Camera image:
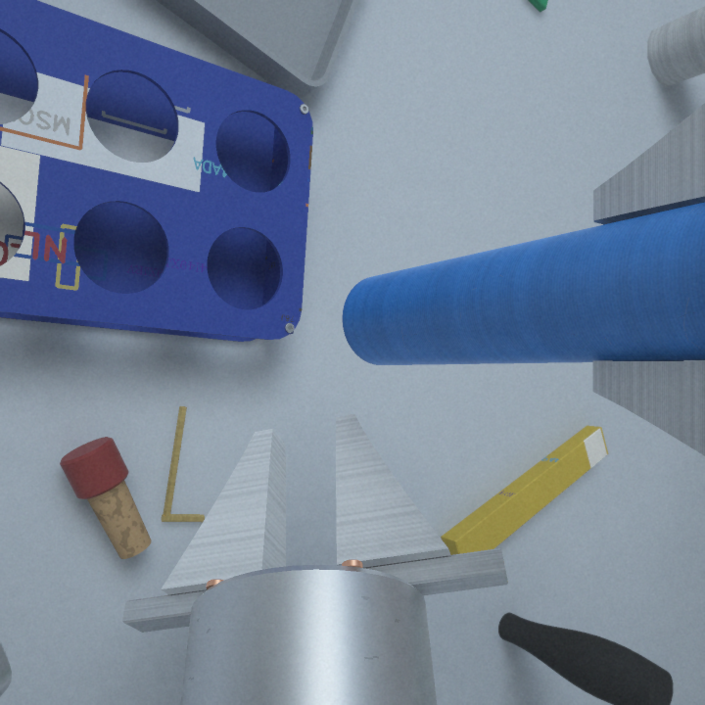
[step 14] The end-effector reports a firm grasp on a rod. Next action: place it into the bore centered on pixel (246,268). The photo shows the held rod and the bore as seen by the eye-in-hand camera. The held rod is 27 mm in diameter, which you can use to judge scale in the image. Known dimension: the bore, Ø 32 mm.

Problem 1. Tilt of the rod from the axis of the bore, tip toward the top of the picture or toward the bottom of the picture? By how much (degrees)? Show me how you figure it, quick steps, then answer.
Tip at (377, 320)
50 mm back along its center line: (497, 306)
If it were straight, that would be at (503, 309)
The difference has a component of 4.1 px toward the top of the picture
At about 4.18 px/mm, that's 4.1 / 4.18 = 1.0 mm
Its rear end leans asin(1.0 / 50) = 1° that way, so its tip points toward the bottom of the picture
So: 1° down
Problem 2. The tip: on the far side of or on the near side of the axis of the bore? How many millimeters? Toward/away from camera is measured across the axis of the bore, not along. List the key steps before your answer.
Tip at (377, 320), bore at (246, 268)
Gap along the axis ≈ 70.8 mm
Pushed straight in, it lands at (269, 330)
Its miss has a component of 11.2 px to the far side
Scale that way ≈ 2.3 px/mm
Offset = 11.2 / 2.3 = 4.9 mm
So: 4.9 mm to the far side
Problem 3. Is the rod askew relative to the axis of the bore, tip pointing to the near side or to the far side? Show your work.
If it were straight, the rod would be seen about 37° from end-on
It's seen about 35° from end-on
Its rear end leans 37 - 35 = 2° to the near side, so its tip points to the far side
So: Far side
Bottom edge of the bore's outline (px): (254, 309)
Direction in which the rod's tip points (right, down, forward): [-0.54, 0.03, 0.84]
